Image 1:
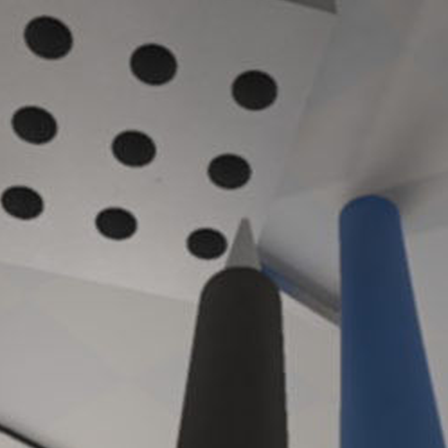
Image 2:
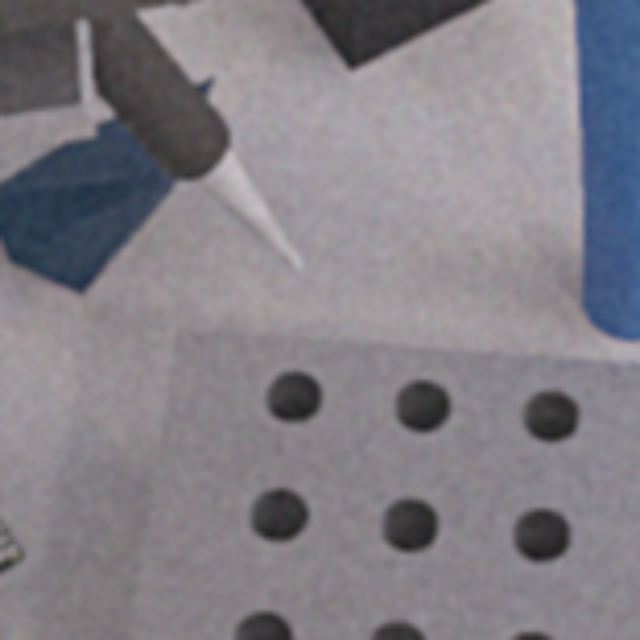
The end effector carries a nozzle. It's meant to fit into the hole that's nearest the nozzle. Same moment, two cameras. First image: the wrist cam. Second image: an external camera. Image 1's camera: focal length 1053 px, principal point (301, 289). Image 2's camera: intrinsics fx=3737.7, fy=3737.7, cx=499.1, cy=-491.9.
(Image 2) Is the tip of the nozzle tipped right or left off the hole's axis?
Right
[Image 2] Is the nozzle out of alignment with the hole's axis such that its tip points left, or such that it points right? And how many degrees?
20 degrees right
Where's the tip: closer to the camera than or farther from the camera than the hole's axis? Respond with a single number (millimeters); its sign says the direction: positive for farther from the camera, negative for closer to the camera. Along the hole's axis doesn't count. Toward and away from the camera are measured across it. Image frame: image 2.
-0.6
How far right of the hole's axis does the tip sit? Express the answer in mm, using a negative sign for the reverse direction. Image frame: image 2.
1.7
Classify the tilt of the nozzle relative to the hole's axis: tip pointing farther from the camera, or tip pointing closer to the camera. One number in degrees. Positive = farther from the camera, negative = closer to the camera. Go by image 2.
1
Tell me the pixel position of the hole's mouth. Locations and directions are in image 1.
(254, 90)
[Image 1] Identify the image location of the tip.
(245, 221)
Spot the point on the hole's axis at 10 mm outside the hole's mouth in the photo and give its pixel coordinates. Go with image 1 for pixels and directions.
(253, 119)
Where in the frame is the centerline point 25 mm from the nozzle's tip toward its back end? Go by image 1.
(242, 275)
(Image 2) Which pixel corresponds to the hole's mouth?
(294, 397)
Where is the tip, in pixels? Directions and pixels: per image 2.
(297, 266)
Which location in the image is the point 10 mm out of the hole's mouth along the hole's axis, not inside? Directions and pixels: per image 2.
(292, 363)
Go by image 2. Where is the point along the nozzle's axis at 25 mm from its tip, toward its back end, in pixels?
(227, 183)
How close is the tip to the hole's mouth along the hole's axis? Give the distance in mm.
37.9 mm
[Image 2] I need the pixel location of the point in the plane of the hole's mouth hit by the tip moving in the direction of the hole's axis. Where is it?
(306, 399)
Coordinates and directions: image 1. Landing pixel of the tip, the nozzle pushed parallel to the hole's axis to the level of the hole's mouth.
(250, 98)
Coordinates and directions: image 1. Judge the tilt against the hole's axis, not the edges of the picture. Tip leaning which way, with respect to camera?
Away from the camera.
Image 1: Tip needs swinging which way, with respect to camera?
Toward the camera.
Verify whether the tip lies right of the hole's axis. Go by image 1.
No
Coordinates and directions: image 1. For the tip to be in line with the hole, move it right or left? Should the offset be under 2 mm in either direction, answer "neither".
neither
